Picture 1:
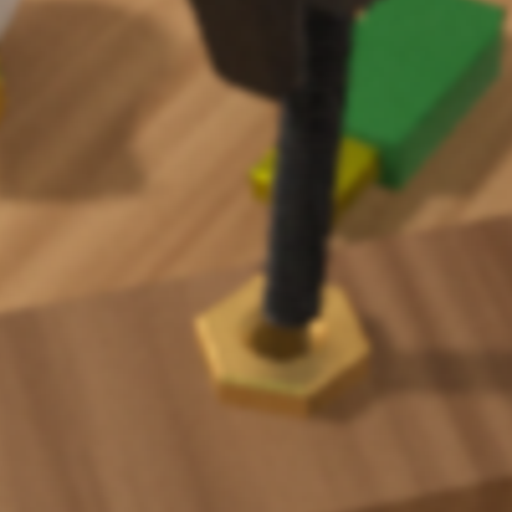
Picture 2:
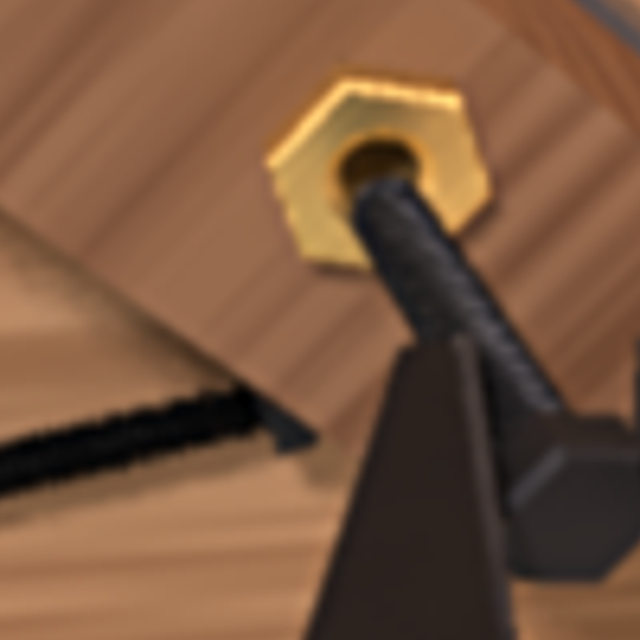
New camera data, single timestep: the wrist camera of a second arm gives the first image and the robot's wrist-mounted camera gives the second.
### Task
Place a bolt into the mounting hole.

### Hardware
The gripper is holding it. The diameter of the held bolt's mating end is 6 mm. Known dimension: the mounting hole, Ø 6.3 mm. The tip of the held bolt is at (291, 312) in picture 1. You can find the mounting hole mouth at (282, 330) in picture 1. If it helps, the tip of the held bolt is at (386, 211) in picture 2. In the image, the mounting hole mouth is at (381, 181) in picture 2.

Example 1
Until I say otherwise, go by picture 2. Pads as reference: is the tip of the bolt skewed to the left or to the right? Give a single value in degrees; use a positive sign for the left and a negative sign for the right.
14.5

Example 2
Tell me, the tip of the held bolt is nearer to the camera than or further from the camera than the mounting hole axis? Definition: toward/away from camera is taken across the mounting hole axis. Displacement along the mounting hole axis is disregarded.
further

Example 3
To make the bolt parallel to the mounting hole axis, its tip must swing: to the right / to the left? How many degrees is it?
9.2° right

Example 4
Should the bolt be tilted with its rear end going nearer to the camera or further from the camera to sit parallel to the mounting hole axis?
nearer

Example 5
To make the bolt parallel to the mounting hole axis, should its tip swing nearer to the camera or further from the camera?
further
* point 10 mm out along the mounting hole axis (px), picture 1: (281, 250)
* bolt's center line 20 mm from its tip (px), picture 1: (311, 123)
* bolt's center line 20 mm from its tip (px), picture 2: (480, 359)
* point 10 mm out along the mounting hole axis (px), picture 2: (400, 250)
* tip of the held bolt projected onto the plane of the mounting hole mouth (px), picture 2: (381, 193)
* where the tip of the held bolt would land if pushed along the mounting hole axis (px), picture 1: (291, 334)

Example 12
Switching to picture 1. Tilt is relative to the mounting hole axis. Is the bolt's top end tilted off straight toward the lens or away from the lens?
Away from the lens, 7.9 degrees.

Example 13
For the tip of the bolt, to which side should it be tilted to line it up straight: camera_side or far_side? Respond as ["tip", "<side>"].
["tip", "far_side"]
